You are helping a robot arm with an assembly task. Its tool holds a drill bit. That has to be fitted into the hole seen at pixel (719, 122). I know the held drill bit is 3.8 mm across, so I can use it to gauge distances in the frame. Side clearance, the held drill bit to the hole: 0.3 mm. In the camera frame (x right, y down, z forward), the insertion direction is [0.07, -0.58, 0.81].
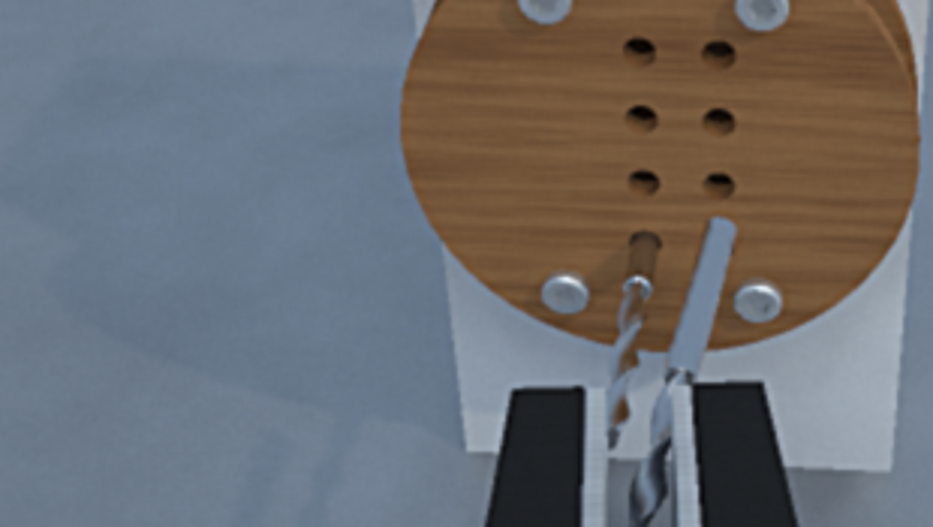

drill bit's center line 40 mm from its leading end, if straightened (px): [693, 468]
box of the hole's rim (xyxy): [702, 108, 735, 136]
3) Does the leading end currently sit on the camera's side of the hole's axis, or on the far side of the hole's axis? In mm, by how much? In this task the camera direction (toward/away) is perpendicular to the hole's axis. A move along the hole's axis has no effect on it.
camera's side, 3.4 mm
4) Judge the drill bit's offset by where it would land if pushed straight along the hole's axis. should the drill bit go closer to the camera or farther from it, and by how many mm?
farther from the camera, 3.4 mm
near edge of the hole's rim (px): [720, 108]
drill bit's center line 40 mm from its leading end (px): [643, 509]
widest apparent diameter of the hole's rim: 34 px
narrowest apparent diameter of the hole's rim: 28 px
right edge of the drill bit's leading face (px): [737, 229]
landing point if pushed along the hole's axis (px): [735, 102]
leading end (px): [721, 226]
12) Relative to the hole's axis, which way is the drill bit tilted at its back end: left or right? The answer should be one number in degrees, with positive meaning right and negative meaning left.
-6.3
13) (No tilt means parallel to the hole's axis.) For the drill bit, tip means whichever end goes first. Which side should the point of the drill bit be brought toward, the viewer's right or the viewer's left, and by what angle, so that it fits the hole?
The viewer's left, 6.3°
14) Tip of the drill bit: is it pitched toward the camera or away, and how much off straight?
Toward, 10.9°
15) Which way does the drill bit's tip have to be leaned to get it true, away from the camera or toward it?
Away
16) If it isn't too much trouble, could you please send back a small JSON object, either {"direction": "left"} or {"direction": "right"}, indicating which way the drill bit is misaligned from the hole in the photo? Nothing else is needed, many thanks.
{"direction": "right"}
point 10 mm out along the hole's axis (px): [713, 165]
